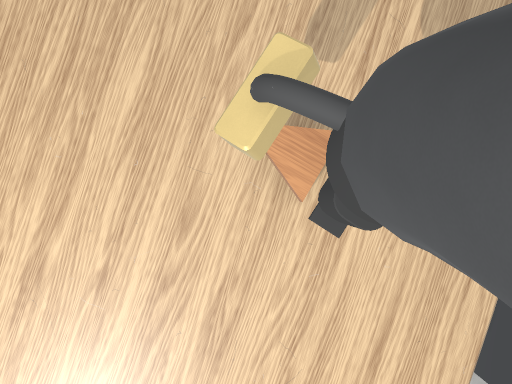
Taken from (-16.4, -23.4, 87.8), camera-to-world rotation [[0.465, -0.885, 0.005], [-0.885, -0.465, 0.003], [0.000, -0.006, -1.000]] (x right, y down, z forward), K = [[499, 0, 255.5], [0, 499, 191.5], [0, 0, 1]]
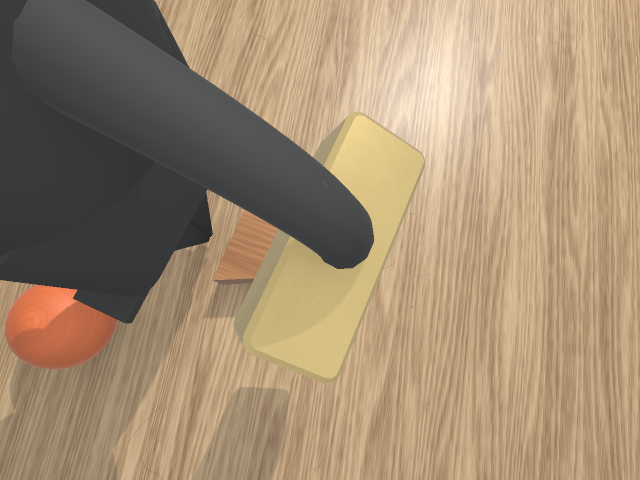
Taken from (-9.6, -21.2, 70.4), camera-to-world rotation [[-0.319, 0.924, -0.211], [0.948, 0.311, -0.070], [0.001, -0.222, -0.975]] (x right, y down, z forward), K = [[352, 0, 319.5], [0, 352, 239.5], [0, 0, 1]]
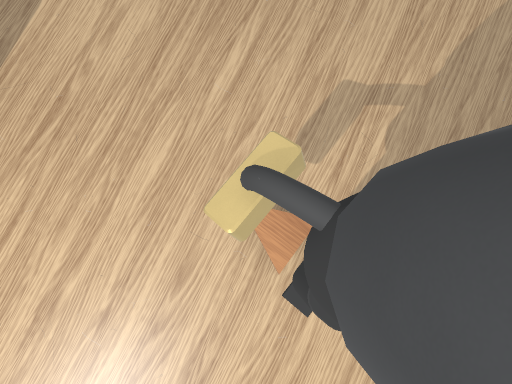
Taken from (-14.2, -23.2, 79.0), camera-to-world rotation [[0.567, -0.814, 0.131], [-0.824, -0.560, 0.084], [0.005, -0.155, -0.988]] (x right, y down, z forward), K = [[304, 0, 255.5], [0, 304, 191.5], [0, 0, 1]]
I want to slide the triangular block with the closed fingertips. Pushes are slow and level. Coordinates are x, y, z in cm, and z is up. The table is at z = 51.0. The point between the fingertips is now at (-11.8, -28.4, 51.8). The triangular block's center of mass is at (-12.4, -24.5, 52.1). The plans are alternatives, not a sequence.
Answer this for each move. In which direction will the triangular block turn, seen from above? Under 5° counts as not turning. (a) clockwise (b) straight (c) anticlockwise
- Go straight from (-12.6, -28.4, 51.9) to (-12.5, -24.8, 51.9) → b
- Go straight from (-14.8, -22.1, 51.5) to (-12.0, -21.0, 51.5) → a
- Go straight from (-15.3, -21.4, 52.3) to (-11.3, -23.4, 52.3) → a
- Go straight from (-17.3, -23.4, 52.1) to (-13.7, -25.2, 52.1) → c
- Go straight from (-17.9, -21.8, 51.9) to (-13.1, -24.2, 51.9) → b
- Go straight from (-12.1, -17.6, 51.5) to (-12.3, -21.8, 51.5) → b
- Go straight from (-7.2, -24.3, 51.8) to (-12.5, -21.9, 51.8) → c
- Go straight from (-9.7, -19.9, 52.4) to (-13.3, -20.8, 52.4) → c
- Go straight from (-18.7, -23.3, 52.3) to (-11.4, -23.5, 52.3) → a
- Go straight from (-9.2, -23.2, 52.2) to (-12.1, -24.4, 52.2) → b
